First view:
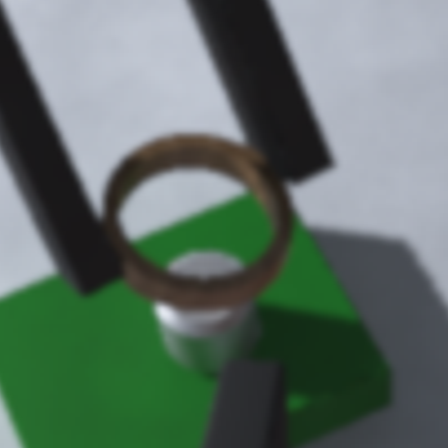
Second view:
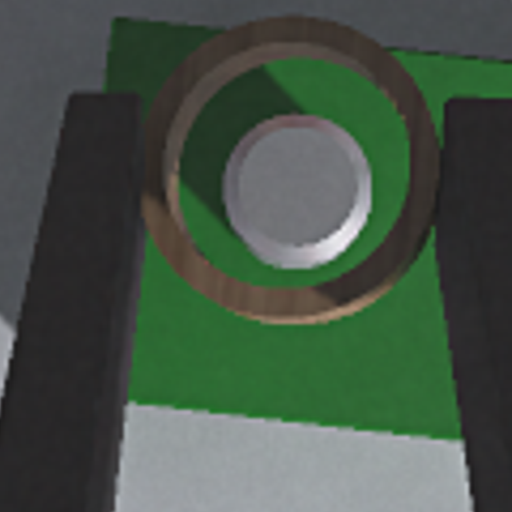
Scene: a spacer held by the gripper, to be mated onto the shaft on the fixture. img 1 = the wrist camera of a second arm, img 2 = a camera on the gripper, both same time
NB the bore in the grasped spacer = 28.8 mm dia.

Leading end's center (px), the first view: (195, 232)
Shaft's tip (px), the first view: (203, 288)
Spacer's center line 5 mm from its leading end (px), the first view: (197, 216)
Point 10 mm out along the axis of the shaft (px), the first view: (197, 260)
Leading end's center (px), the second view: (295, 174)
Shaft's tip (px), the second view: (298, 186)
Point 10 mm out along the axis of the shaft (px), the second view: (300, 177)
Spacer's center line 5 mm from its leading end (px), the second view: (288, 166)
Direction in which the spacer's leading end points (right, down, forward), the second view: [0.18, 0.32, 0.93]
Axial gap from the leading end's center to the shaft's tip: 18.1 mm
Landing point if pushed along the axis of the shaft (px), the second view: (292, 190)
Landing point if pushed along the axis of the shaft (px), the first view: (205, 284)

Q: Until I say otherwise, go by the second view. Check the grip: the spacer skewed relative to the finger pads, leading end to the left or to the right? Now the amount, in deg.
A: Right, 10°

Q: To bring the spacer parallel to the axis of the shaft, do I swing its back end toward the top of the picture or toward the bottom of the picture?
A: Down

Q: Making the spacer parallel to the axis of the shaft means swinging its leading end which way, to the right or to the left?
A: Left
